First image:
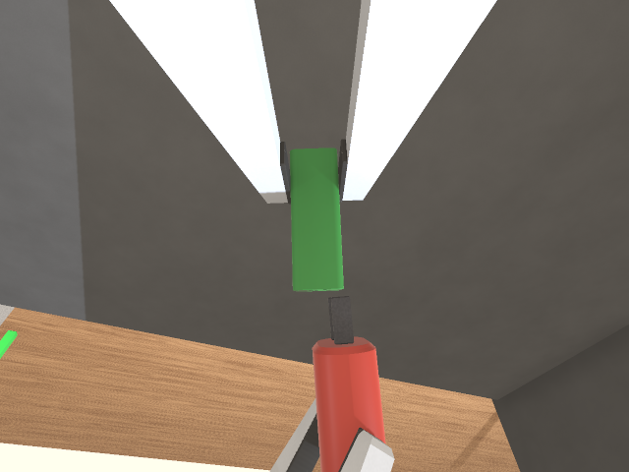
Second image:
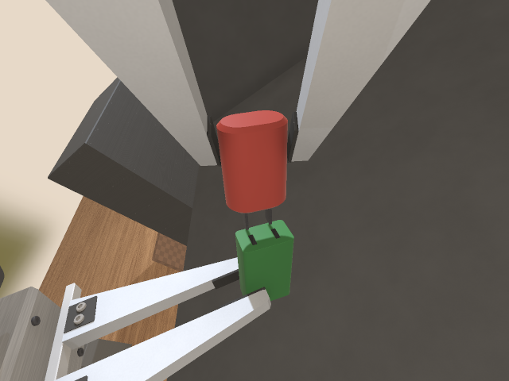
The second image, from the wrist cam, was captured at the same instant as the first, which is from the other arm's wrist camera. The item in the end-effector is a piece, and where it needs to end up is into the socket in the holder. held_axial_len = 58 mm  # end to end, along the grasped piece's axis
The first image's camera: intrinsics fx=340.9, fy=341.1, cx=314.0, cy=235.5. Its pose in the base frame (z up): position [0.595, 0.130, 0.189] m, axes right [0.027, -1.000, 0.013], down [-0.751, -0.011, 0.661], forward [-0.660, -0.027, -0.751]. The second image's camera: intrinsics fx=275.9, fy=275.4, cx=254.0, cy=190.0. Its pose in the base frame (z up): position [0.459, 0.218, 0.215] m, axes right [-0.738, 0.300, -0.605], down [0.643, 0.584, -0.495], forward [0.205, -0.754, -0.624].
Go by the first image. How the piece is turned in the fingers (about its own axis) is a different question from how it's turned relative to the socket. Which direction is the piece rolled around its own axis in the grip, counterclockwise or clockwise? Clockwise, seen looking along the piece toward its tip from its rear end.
counterclockwise
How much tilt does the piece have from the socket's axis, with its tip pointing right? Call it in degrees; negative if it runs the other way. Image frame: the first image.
-2.4
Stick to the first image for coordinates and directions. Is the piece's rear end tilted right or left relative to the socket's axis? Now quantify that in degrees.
2.4° right
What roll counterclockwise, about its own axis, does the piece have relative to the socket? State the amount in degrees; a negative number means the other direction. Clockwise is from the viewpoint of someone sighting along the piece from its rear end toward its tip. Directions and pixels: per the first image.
-2.9
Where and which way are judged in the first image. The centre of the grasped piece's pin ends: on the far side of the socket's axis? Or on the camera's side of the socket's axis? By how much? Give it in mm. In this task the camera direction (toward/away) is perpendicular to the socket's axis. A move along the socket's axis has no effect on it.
0.7 mm to the camera's side
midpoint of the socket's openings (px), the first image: (315, 290)
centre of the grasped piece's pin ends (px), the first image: (338, 296)
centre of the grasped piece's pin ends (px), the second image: (257, 223)
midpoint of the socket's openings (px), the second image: (264, 236)
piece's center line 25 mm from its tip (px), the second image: (255, 184)
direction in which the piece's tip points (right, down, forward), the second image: [0.04, 0.83, 0.55]
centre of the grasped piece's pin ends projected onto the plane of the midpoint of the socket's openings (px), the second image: (257, 227)
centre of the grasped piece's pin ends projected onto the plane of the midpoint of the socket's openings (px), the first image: (337, 289)
